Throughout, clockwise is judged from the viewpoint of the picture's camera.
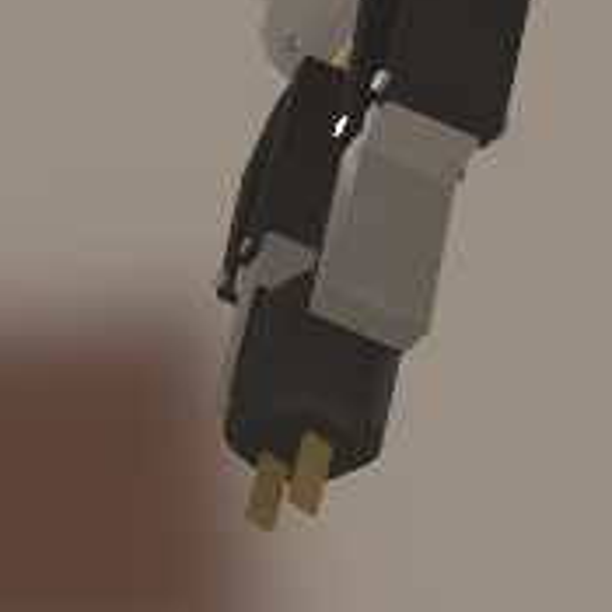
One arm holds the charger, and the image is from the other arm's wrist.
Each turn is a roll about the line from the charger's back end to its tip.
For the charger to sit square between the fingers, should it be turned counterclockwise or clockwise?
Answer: Counterclockwise
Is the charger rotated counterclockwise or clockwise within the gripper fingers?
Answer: Clockwise
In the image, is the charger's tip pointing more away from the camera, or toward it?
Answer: Toward
